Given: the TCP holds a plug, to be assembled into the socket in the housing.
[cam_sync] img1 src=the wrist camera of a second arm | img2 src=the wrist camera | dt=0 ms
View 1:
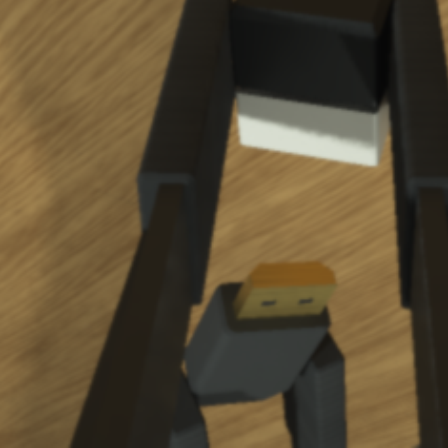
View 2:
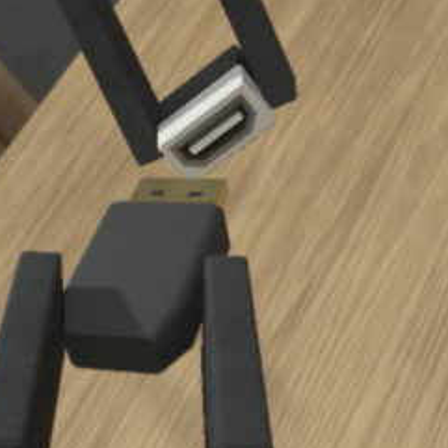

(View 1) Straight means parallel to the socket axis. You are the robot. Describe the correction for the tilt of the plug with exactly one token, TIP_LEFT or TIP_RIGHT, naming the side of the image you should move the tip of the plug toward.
TIP_LEFT
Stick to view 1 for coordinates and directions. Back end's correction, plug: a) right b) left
a
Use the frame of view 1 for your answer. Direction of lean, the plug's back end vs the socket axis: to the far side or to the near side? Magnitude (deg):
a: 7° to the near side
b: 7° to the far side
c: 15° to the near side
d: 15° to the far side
b
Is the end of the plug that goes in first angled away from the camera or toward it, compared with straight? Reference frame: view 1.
toward
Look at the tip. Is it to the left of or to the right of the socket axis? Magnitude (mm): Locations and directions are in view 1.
4.7 mm left
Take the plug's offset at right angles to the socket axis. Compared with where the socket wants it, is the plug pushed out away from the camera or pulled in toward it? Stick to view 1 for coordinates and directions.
Pulled in
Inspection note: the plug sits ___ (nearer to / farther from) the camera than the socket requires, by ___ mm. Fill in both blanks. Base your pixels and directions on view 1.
Nearer to, 3.5 mm
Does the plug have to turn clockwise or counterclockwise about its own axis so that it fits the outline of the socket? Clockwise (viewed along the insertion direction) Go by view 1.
Counterclockwise
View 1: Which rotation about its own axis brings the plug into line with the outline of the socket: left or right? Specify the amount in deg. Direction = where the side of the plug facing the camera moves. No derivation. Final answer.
30° left
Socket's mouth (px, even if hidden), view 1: x=317, y=132
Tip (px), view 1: x=292, y=274
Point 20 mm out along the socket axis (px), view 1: x=321, y=227
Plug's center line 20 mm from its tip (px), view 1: x=255, y=339
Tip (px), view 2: x=186, y=188
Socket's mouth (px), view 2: x=216, y=135
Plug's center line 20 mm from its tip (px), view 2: x=148, y=272
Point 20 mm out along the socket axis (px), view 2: x=221, y=181
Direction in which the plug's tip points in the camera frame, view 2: [0.28, -0.64, 0.71]
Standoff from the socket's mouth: 26.2 mm
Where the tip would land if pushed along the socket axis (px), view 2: x=184, y=127
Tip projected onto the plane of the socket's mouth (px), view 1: x=284, y=152
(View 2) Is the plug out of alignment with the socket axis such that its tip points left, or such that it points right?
Right
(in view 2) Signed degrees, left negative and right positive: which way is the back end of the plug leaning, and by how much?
-17°
